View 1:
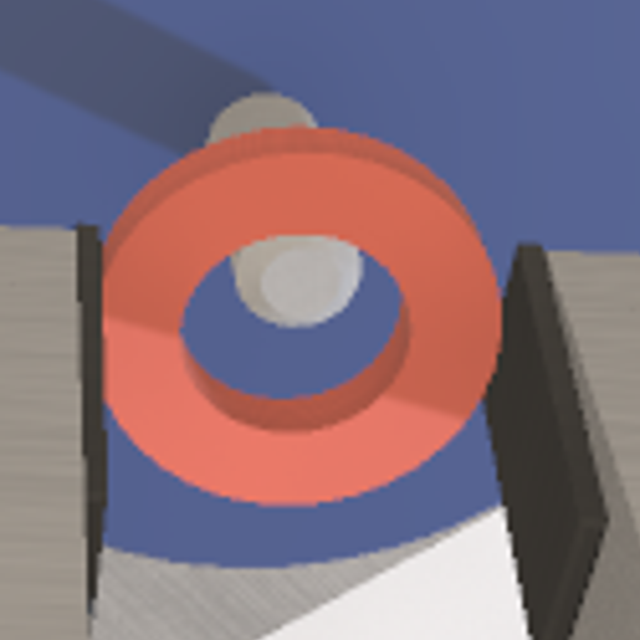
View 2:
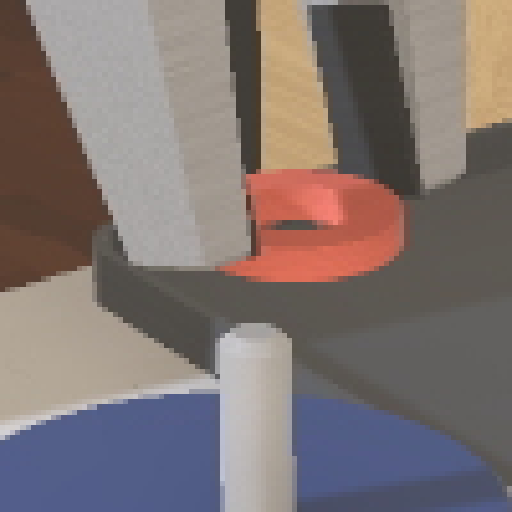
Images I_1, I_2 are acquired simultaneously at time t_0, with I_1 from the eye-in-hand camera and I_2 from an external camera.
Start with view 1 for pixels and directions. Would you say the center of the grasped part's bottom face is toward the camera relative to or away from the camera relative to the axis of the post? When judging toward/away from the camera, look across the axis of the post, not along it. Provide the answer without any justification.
toward
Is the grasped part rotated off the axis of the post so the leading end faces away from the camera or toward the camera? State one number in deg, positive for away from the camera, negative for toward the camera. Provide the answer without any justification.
0
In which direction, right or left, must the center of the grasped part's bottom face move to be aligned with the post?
right
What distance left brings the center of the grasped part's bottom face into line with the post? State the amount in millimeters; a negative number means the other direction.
-1
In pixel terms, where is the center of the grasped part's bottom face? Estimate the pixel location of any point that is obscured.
(287, 303)
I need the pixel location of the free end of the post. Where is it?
(300, 282)
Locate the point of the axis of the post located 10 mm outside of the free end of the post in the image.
(318, 349)
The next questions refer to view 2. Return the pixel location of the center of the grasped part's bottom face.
(296, 242)
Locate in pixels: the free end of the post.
(254, 331)
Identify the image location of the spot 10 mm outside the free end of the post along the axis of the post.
(253, 256)
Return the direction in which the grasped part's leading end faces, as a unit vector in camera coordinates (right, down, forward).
[-0.03, 0.90, 0.43]
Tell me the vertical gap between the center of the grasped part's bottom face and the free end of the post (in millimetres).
12 mm
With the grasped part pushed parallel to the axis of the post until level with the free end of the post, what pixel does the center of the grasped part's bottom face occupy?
(297, 335)
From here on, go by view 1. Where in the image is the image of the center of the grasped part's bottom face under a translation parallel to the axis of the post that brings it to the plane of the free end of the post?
(267, 223)
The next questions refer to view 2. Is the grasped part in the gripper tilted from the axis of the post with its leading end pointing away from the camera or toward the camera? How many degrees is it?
toward, 1°
